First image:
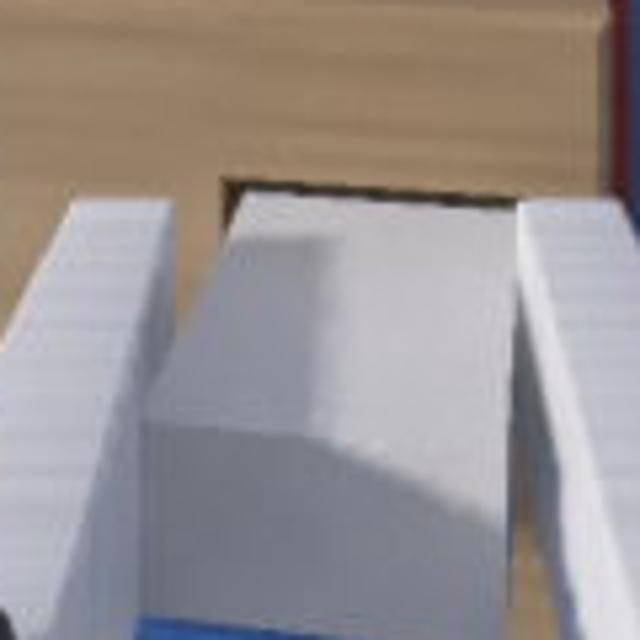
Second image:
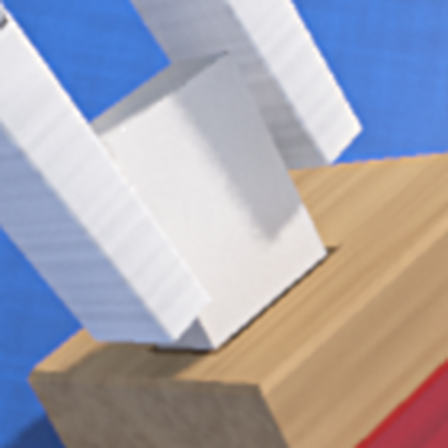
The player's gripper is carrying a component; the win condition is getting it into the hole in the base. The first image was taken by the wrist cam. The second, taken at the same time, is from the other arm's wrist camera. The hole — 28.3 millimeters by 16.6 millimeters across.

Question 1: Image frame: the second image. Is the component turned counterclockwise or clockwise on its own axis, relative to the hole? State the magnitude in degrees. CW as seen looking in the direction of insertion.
0°
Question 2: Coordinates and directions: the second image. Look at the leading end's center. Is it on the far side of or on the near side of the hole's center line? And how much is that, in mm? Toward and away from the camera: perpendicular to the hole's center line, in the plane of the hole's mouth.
0.9 mm to the near side
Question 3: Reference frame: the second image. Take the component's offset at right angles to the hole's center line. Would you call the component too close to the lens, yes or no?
Yes
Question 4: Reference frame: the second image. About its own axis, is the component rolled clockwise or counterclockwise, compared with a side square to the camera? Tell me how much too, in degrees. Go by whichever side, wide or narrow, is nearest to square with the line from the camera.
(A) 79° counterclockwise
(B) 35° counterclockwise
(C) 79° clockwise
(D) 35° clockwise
B
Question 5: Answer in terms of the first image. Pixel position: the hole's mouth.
x=373, y=279
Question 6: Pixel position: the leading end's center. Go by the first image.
x=381, y=274
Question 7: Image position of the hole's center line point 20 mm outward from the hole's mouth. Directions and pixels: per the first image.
x=340, y=417
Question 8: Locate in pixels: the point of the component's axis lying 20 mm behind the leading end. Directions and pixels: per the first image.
x=347, y=413
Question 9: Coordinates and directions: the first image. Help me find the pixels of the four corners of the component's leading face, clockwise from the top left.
x=246, y=192, x=519, y=212, x=519, y=359, x=246, y=335
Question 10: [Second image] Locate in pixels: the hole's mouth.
x=244, y=299
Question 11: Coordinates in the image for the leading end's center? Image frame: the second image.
x=242, y=300
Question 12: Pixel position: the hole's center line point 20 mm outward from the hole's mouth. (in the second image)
x=184, y=181
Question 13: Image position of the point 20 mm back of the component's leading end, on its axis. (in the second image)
x=183, y=182
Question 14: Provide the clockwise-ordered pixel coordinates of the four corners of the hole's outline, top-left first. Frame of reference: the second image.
x=145, y=352, x=268, y=248, x=343, y=245, x=216, y=355
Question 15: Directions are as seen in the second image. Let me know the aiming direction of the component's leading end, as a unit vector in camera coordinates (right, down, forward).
[0.45, 0.81, 0.37]
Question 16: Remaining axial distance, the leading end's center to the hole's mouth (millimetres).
0.2 mm
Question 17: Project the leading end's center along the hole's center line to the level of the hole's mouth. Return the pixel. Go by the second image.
x=243, y=301
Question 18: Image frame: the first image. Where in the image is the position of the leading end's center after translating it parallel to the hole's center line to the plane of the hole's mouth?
x=381, y=273
